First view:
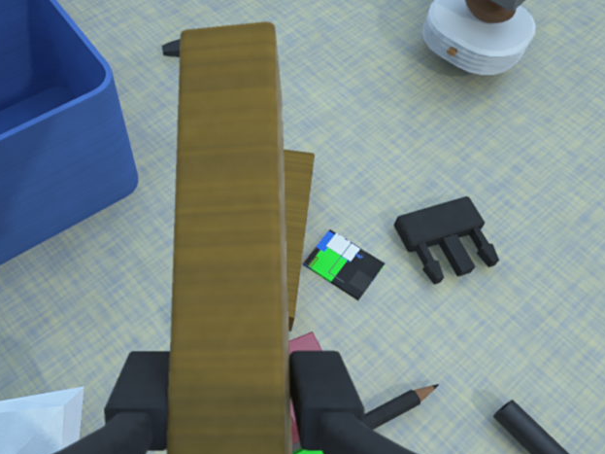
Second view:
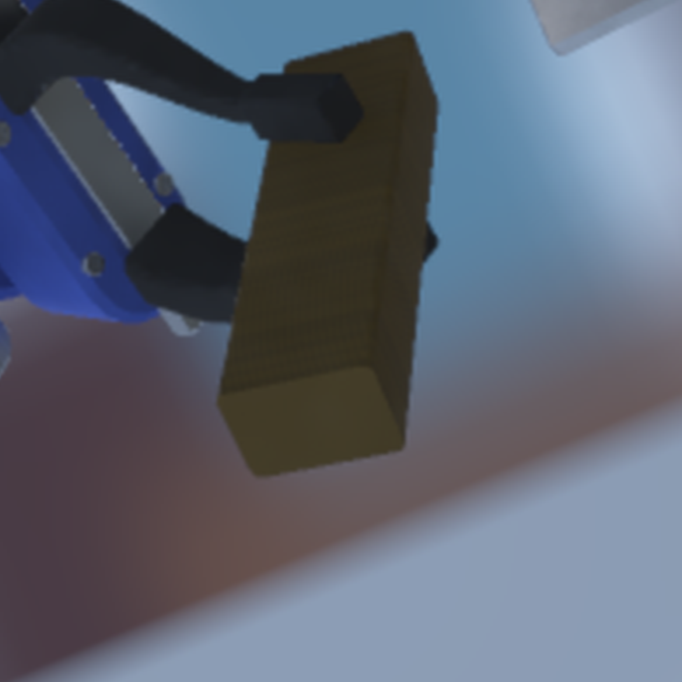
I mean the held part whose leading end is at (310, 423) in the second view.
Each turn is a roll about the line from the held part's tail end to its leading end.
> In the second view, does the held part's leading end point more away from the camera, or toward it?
toward
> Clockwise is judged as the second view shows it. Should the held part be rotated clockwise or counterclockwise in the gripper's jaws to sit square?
counterclockwise
